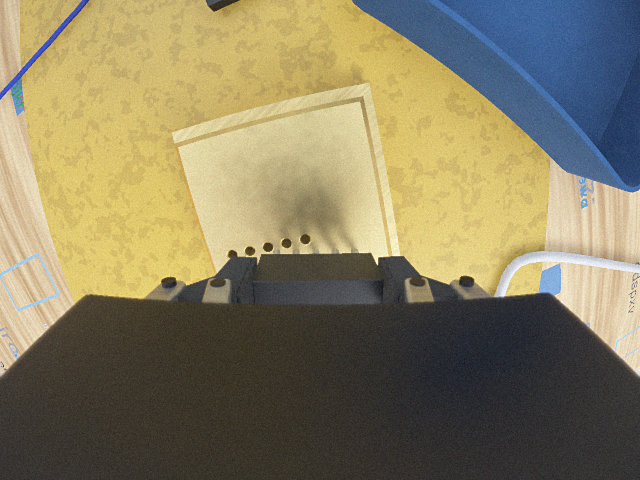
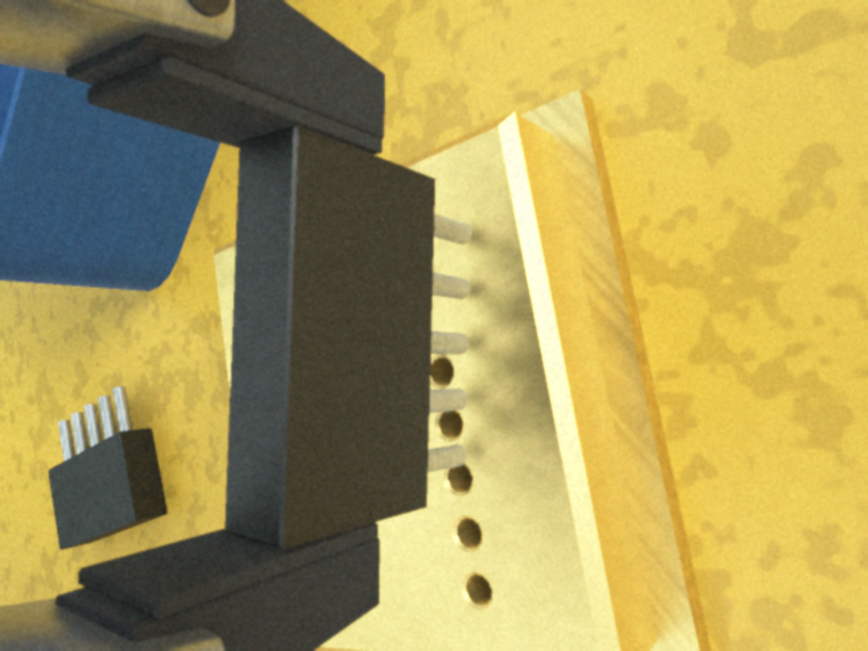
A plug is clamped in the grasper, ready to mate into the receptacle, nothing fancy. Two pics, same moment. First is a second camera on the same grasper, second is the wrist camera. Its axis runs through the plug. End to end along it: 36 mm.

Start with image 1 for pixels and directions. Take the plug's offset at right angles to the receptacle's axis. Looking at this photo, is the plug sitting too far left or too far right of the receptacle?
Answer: It's sitting too far right.
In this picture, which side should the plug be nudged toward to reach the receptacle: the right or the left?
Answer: It should be nudged toward the left.
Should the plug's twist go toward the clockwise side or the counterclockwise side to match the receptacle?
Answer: counterclockwise
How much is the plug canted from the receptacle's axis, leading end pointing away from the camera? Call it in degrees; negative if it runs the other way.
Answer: 1
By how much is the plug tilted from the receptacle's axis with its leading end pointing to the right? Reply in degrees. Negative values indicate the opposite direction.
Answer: -1
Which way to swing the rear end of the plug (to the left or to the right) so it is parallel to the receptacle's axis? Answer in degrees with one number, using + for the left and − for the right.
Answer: 1
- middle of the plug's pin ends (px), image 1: (315, 252)
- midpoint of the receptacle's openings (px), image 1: (267, 247)
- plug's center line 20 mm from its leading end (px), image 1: (317, 272)
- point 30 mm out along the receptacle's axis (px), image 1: (256, 280)
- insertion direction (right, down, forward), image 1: [-0.02, -0.31, 0.95]
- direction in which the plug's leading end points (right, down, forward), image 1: [-0.05, -0.29, 0.96]
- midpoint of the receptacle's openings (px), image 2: (457, 478)
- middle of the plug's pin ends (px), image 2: (460, 343)
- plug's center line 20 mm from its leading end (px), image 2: (367, 339)
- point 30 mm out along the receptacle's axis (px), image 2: (308, 522)
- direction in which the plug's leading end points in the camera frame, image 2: [0.59, 0.05, 0.81]
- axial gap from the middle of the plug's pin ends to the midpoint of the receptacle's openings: 0.18 cm
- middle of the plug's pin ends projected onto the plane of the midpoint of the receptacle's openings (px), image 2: (466, 343)
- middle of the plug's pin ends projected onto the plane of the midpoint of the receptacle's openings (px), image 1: (315, 250)
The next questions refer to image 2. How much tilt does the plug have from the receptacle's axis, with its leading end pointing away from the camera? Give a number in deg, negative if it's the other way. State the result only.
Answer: -1
